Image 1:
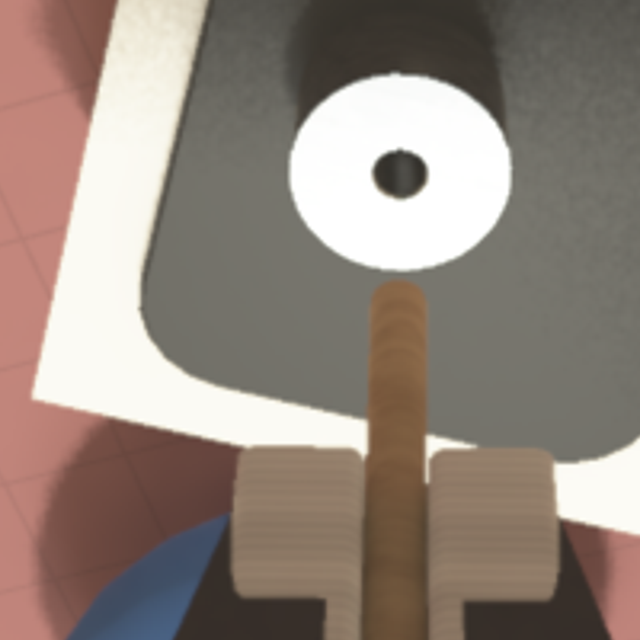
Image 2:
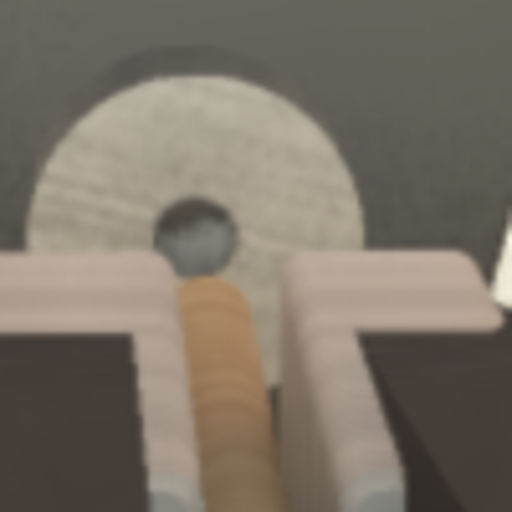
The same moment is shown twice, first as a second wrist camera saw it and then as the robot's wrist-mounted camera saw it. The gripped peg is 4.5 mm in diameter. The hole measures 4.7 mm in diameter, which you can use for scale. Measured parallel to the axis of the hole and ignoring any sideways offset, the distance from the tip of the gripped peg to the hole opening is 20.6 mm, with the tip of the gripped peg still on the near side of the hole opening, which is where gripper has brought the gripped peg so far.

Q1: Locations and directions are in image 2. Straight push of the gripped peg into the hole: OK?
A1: Yes. It's lined up and straight, so guide it straight in.
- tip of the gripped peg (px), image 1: [398, 303]
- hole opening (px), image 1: [400, 174]
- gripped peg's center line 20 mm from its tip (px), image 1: [396, 452]
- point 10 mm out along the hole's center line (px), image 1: [399, 234]
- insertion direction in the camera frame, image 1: [0.00, -0.60, 0.80]
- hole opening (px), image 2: [195, 241]
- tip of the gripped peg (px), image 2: [207, 319]
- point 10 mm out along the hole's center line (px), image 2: [201, 277]
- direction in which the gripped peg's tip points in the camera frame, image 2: [-0.02, -0.14, 0.99]
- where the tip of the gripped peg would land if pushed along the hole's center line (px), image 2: [195, 240]
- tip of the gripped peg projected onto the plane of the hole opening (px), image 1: [400, 175]
